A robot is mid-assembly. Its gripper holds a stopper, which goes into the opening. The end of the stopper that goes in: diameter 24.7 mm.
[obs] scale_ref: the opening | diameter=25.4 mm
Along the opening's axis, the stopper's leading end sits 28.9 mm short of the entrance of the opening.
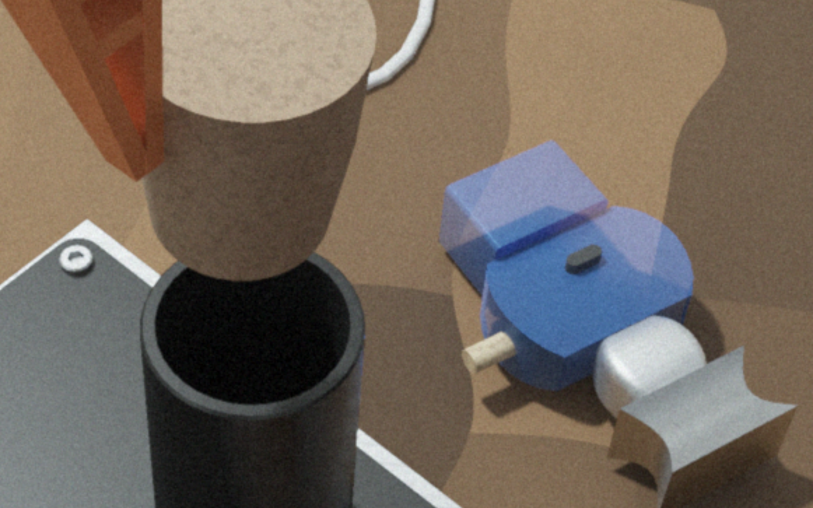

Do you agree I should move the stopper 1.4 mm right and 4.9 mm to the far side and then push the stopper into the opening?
No. Swing the stopper's top 2 degrees left, pivoting on its lower end. Then make that move, and push it straight in.
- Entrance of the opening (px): (252, 322)
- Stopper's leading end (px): (240, 207)
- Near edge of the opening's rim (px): (253, 405)
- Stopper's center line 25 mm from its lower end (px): (247, 57)
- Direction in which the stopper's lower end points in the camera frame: [-0.06, 0.65, 0.76]
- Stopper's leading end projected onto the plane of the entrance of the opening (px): (242, 353)
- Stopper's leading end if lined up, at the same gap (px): (251, 175)
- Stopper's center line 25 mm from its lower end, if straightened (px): (237, 53)
